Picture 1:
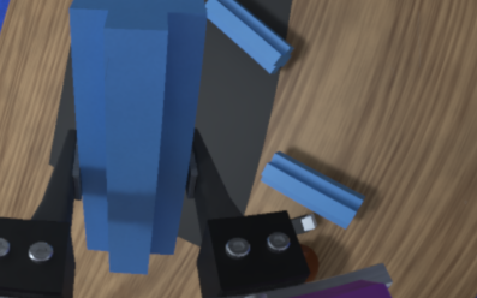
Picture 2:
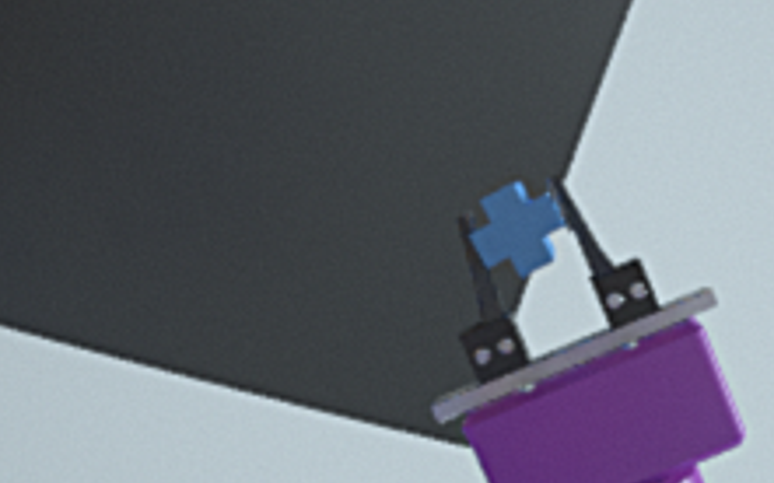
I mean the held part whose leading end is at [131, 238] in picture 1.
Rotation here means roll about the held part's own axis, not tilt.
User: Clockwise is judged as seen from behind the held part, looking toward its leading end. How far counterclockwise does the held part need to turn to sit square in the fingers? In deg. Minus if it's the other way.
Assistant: 5.3

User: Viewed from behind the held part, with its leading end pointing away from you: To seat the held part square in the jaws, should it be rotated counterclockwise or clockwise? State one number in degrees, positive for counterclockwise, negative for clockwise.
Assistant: 5.3

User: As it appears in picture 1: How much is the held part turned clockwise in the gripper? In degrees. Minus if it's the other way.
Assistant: 5.3

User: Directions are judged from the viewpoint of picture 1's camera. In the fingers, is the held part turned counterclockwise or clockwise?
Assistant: Clockwise
